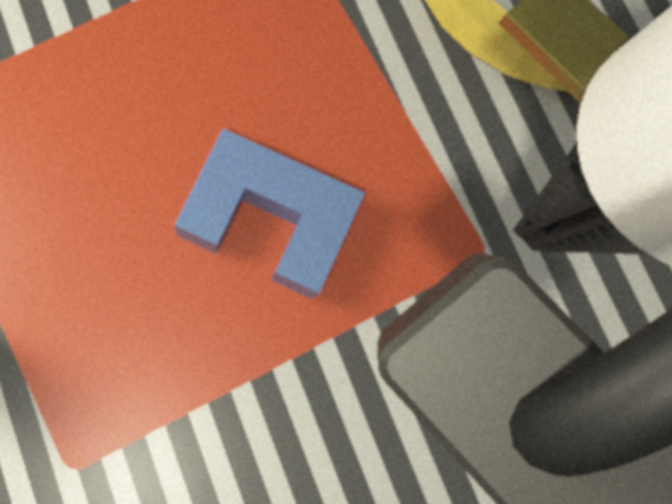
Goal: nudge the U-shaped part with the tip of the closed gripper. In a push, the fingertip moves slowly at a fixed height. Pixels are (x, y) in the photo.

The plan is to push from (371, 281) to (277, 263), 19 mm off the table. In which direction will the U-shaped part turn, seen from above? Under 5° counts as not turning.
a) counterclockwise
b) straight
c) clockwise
c
